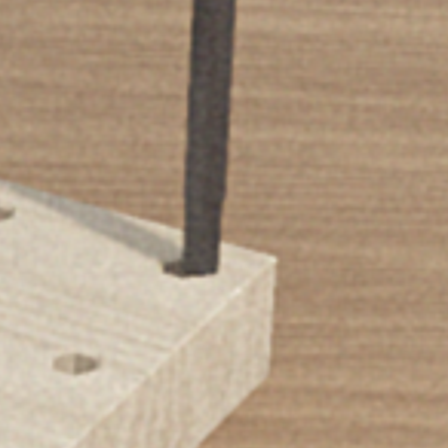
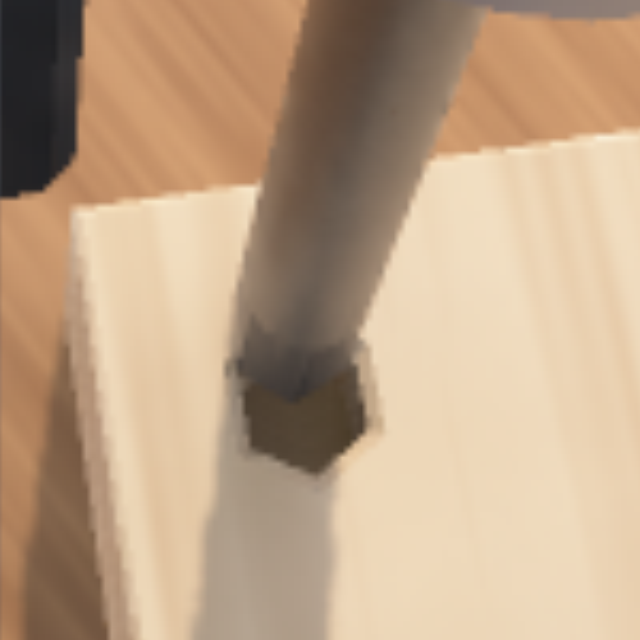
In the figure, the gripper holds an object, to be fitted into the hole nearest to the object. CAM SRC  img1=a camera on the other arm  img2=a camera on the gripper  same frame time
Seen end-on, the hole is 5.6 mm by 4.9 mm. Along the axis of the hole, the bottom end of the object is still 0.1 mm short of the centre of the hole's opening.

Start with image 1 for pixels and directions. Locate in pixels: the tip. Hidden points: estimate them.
(200, 269)
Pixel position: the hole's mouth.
(182, 265)
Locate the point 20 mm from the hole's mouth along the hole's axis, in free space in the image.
(189, 119)
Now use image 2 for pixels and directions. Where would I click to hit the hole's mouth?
(304, 399)
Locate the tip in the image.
(288, 337)
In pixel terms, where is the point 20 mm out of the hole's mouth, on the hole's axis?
(348, 275)
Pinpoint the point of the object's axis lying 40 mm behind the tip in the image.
(385, 35)
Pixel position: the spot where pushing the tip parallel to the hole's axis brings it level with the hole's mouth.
(288, 338)
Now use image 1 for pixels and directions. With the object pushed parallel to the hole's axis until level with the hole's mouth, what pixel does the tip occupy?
(200, 270)
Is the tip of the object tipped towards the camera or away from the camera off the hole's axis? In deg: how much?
0.0°
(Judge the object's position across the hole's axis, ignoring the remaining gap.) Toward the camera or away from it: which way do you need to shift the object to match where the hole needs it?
Away
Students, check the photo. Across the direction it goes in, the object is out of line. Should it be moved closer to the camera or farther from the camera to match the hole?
Farther
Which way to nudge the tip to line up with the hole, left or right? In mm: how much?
left, 2.2 mm
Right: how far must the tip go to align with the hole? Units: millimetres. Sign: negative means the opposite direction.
-2.2
